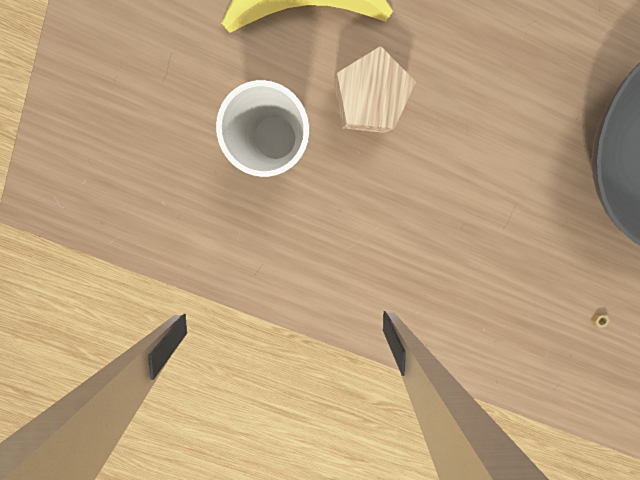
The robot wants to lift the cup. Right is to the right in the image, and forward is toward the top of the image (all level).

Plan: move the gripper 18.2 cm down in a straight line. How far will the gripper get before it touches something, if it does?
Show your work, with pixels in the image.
Path of the gripper's tip: (285, 322) to (300, 230)
Height above the table: 22.0 cm to 3.9 cm
Nothing is in the way.
Answer: All the way
